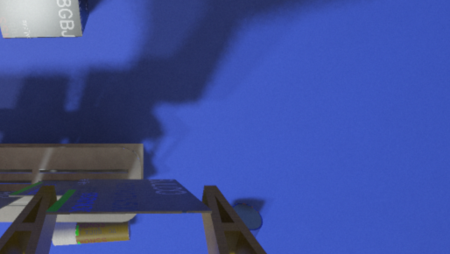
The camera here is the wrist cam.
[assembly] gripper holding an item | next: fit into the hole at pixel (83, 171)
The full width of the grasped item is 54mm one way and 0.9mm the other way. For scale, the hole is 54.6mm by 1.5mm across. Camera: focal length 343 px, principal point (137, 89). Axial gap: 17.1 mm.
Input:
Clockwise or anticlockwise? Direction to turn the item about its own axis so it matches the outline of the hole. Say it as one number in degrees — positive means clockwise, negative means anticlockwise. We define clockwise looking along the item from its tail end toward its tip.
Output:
0.0
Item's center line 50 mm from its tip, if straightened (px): (124, 193)
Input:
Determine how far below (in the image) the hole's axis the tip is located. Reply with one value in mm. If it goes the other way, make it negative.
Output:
3.3
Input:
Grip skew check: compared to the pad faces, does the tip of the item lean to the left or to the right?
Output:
Left
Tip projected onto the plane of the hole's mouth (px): (128, 176)
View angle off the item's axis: 6.8°
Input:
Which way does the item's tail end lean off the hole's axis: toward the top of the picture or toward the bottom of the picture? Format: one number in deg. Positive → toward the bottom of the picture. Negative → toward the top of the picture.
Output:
0.2
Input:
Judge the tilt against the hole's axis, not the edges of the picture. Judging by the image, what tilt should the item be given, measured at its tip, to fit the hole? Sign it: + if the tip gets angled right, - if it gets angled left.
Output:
2.0°
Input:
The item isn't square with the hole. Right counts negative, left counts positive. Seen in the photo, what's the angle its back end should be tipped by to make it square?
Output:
2.0°
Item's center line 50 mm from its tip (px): (128, 194)
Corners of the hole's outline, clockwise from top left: (41, 169), (126, 169), (126, 172), (40, 172)
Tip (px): (127, 179)
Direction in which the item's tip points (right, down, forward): [-0.04, 0.14, 0.99]
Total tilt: 2.1°
